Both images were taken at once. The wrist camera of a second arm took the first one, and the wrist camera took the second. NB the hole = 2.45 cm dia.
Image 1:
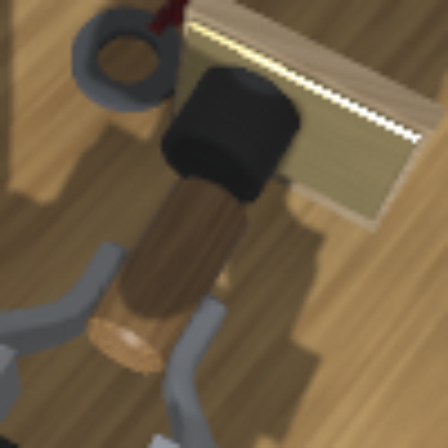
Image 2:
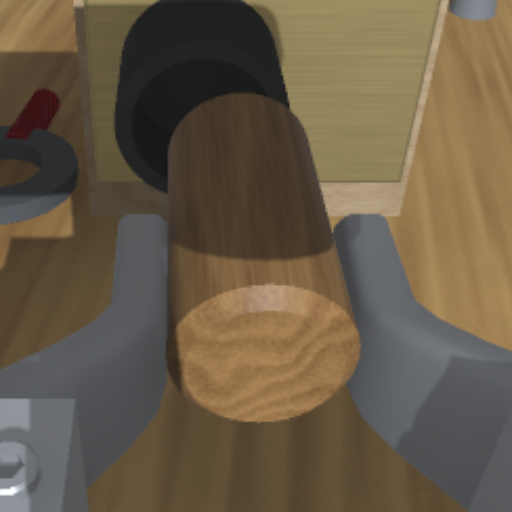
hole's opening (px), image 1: x=209, y=168
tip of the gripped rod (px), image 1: x=213, y=200
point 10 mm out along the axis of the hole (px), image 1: x=191, y=197
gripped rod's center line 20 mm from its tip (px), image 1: x=176, y=261
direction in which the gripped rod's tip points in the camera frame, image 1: [0.50, -0.80, 0.34]
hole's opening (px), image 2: x=202, y=126
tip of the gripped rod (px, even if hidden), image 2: x=237, y=151
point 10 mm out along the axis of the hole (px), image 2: x=204, y=157
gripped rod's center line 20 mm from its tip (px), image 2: x=246, y=223
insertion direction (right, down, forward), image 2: [0.00, -0.64, 0.76]
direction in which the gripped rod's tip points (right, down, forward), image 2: [0.00, -0.64, 0.76]
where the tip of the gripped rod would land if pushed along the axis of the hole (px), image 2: x=234, y=127
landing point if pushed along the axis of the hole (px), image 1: x=227, y=178
